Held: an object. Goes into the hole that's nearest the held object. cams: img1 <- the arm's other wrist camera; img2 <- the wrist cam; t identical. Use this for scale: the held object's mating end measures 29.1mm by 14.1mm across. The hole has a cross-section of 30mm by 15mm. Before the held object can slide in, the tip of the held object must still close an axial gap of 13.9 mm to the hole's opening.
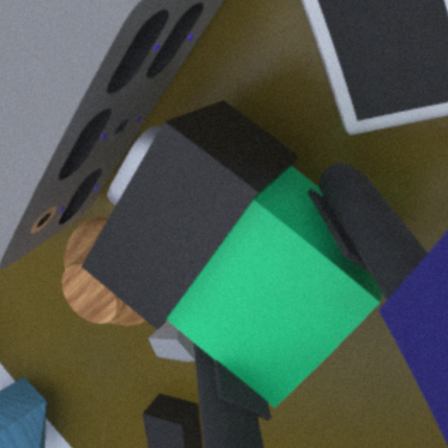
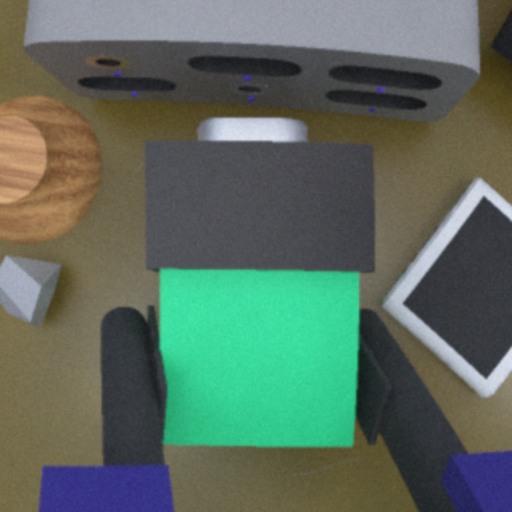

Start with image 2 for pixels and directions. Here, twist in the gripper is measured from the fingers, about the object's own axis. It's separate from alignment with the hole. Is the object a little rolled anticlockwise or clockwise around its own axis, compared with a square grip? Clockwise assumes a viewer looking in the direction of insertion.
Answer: anticlockwise
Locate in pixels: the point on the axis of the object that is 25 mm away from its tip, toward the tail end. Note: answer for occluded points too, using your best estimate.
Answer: (254, 217)
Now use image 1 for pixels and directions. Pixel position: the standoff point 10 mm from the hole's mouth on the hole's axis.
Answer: (107, 166)
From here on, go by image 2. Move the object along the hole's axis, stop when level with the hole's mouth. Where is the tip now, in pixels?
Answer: (255, 73)
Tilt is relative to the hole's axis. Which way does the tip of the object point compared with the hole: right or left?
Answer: Left
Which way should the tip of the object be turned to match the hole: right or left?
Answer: Right
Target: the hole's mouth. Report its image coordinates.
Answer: (244, 66)
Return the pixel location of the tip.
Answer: (252, 123)
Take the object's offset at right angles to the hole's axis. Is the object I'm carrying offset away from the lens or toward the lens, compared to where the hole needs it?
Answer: It's offset away from the lens.
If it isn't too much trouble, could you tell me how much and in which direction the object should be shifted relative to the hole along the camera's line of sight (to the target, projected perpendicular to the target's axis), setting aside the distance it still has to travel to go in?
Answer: 5.9 mm toward the camera
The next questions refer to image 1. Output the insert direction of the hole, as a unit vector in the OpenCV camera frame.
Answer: [-0.73, -0.68, 0.08]
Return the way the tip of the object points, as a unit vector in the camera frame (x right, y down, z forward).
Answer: [-0.77, -0.63, 0.14]
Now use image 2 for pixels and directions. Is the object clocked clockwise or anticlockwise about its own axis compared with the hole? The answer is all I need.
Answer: clockwise
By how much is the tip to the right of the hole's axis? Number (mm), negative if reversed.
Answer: 2.9
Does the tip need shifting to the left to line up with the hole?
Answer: yes
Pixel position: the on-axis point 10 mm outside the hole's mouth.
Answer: (242, 102)
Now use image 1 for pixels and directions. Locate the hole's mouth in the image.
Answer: (84, 145)
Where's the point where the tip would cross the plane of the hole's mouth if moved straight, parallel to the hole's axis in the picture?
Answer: (99, 133)
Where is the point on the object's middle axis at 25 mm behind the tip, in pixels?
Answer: (194, 211)
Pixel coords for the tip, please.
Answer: (131, 162)
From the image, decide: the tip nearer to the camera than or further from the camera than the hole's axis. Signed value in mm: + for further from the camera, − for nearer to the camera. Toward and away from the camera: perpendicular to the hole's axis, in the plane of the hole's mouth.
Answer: 3.4
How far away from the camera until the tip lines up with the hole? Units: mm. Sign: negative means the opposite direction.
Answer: -3.4
